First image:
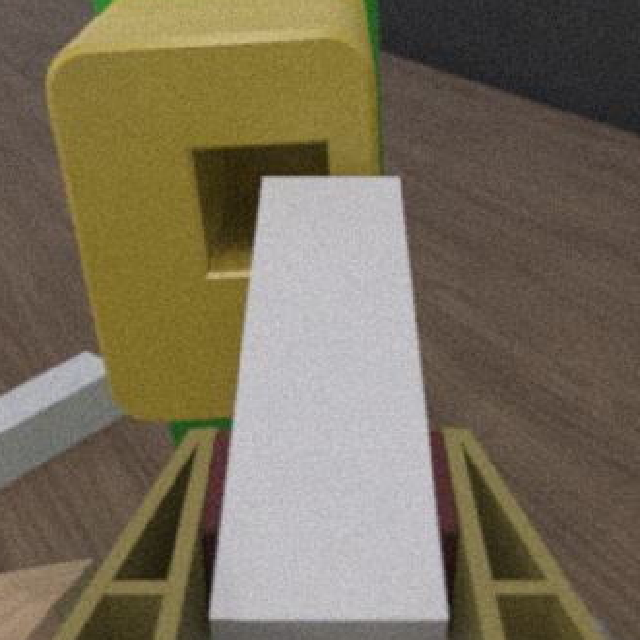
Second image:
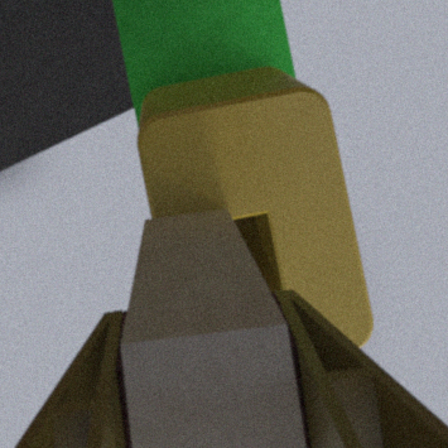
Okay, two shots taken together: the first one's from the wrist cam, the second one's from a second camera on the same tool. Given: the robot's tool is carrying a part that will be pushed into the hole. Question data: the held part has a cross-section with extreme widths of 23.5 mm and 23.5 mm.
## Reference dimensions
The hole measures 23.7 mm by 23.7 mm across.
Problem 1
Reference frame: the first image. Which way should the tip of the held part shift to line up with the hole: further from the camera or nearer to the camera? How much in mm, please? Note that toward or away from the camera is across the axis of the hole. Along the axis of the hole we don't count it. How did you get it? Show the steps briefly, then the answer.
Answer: The first image: leading end at (331, 235), hole at (265, 211)
The second image: leading end at (192, 257), hole at (234, 263)
Let g be the gap along the axis, d the offset away from the first image's camera, and s the offset to the right in the first image
s ≈ 12.0 mm
In the first image it looks 2.3 mm out along the axis: 0.38 g + 0.92 d - 0.08 s = 2.3
In the second image it looks -4.3 mm out along the axis: 0.4 g - 0.89 d - 0.21 s = -4.3
Solving: g = 1.8 mm, d = 2.8 mm
Final answer: 2.8 mm nearer

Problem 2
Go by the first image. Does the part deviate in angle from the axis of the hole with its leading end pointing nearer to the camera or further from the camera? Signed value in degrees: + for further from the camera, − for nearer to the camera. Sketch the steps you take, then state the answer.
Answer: If it were straight, the part would be seen about 24° from end-on
It's seen about 32° from end-on
Its rear end leans 32 - 24 = 8° further from the camera, so its leading end points nearer to the camera
Final answer: -8

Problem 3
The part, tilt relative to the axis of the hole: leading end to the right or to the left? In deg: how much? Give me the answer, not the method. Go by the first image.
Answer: 1° left

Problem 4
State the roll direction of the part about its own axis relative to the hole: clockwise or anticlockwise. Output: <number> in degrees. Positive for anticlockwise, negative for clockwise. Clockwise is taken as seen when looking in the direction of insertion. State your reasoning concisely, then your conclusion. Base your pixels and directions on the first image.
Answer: Across its leading end, its midline runs from (265, 235) to (396, 235)
Matched to the hole, that would run from (265, 239) to (396, 232)
So it's rolled about 4° clockwise
Final answer: -4

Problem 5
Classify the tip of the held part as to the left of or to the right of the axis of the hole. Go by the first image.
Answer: right

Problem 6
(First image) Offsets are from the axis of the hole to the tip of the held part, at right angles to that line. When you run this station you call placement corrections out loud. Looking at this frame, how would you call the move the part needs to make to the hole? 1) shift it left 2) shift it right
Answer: 1
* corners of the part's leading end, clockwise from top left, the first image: (262, 177), (399, 177), (393, 289), (268, 288)
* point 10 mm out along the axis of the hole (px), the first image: (262, 234)
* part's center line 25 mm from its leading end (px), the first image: (330, 320)
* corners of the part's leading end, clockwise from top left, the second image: (144, 219), (227, 209), (240, 297), (155, 307)
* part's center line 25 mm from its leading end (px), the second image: (195, 285)
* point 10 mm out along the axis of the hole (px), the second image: (239, 279)
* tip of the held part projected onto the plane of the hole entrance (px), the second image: (191, 255)
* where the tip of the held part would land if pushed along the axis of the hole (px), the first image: (331, 231)

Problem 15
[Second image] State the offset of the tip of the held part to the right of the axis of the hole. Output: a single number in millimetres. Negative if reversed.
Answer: -11.4

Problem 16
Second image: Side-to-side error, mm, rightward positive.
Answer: -11.4 mm
